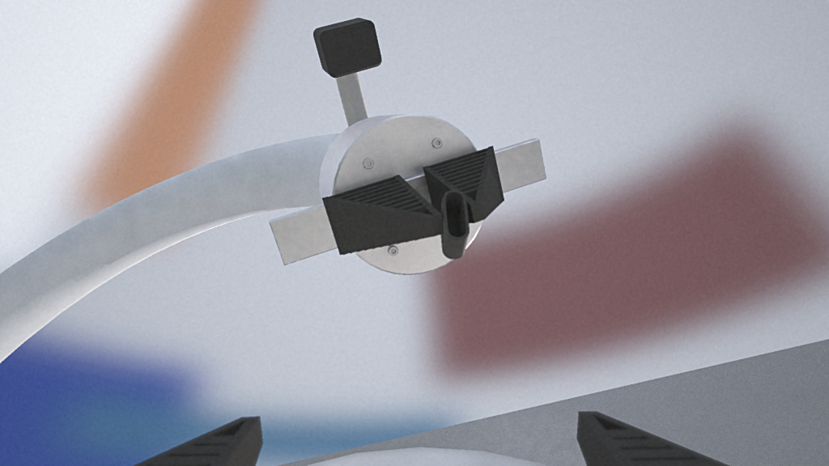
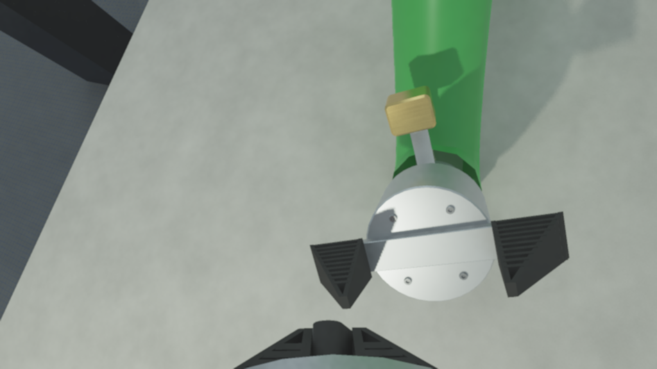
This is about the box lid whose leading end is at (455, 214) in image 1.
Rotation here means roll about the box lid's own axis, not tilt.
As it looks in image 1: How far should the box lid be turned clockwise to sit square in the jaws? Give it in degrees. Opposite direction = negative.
-19
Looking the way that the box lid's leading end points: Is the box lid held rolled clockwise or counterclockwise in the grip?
Counterclockwise
